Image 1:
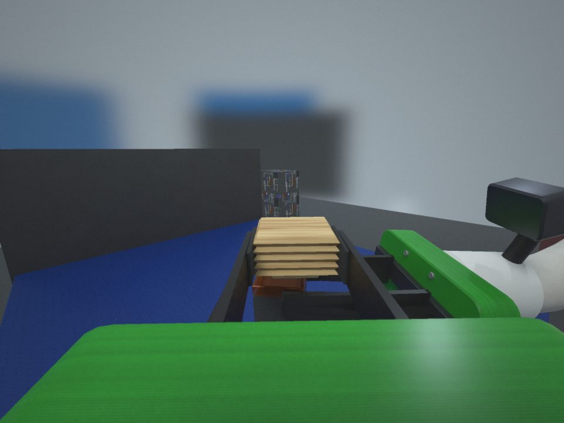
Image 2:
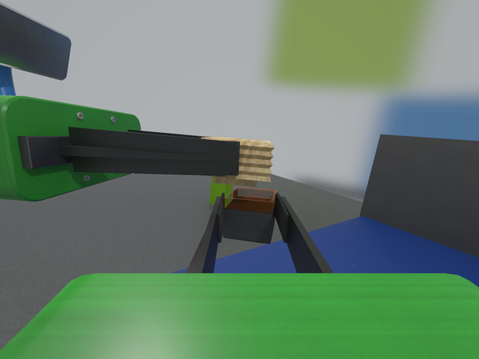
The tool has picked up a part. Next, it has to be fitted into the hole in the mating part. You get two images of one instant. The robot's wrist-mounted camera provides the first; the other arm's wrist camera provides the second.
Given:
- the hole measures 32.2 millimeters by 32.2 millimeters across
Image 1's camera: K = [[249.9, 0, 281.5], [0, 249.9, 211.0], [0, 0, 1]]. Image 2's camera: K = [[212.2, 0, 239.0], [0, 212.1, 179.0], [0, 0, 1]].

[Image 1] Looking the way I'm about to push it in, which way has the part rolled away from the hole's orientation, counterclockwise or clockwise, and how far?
Counterclockwise, 8°.

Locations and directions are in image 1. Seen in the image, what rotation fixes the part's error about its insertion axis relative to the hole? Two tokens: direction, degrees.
clockwise 8

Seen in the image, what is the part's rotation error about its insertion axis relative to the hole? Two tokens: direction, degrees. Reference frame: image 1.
anticlockwise 8

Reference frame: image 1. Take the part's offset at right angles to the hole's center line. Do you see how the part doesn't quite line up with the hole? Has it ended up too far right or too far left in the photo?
It's ended up too far right.

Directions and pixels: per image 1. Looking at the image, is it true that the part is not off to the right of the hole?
No

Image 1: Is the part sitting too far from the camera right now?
No

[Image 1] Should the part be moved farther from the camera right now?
Yes

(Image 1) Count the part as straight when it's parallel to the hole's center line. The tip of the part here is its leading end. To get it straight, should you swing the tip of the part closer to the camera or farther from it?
farther
